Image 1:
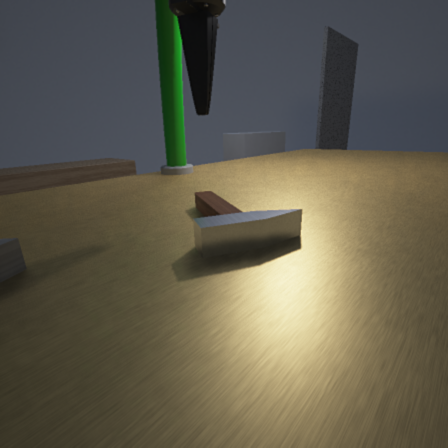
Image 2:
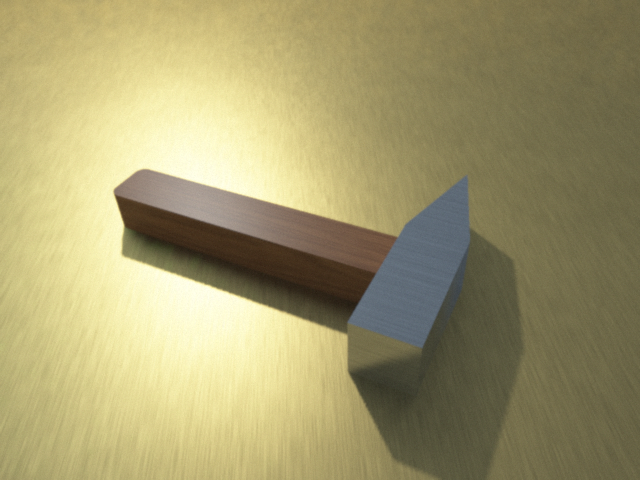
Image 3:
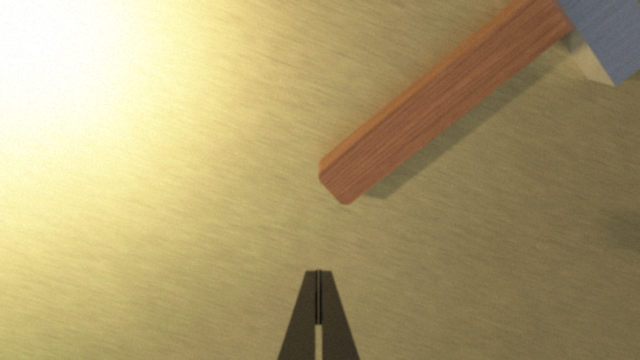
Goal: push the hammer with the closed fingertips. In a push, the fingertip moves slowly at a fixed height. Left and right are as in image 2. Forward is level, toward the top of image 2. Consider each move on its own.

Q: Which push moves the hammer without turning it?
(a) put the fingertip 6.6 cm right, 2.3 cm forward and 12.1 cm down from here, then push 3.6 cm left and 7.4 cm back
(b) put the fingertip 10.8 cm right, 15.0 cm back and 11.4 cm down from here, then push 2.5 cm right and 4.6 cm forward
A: (b)

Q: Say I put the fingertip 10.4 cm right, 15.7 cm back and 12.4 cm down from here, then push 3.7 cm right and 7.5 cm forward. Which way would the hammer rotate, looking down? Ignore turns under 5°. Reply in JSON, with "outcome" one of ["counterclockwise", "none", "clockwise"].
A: {"outcome": "none"}

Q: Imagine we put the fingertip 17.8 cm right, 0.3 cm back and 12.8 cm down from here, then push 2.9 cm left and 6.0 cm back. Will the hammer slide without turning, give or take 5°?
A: No.

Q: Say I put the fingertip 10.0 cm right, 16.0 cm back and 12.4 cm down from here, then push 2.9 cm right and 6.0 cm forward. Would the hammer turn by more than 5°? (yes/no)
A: no

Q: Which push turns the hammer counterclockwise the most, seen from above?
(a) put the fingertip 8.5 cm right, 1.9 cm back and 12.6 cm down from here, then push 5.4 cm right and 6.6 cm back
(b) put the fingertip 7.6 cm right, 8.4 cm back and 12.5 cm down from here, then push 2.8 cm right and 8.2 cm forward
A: (a)

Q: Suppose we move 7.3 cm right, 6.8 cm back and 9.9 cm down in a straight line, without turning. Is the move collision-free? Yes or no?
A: Yes

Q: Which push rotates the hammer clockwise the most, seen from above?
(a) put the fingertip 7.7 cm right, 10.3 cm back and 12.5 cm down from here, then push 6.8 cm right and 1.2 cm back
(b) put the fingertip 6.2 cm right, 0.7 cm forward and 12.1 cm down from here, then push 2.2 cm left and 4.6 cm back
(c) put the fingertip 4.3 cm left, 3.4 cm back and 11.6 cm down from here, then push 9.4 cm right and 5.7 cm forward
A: (c)
